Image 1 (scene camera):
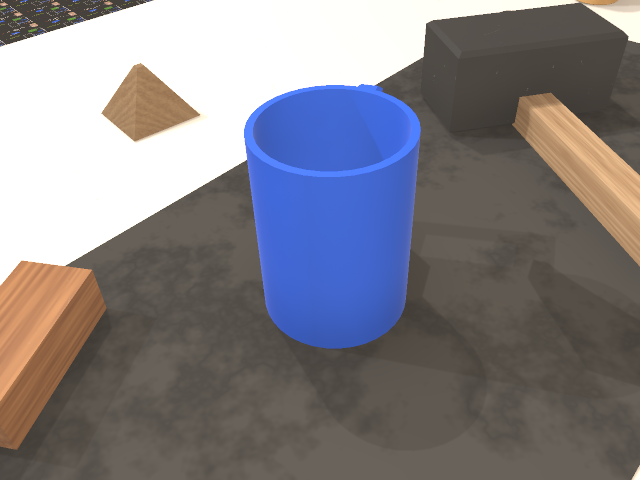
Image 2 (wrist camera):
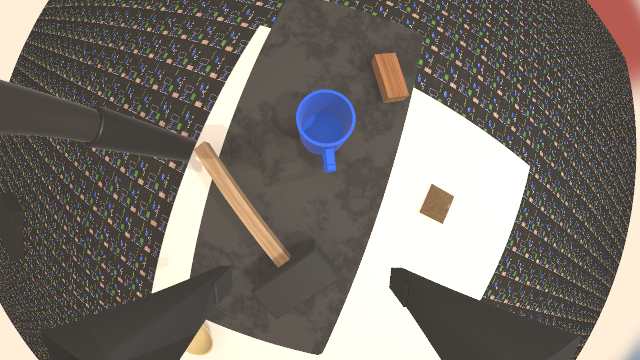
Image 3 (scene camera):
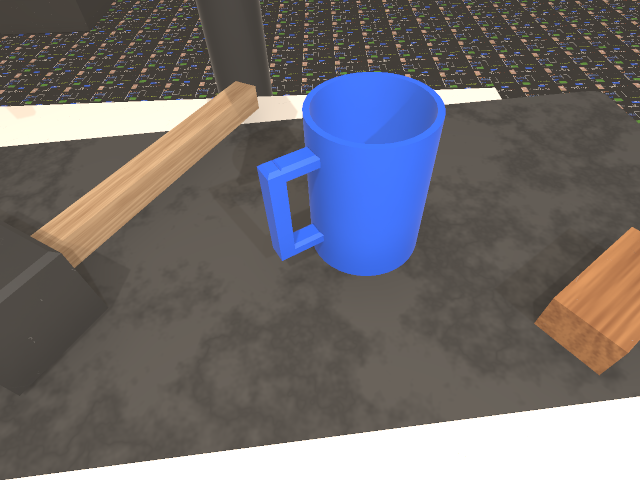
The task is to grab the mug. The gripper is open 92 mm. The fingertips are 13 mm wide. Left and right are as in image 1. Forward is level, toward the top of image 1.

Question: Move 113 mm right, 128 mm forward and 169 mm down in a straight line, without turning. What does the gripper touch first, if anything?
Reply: Nothing
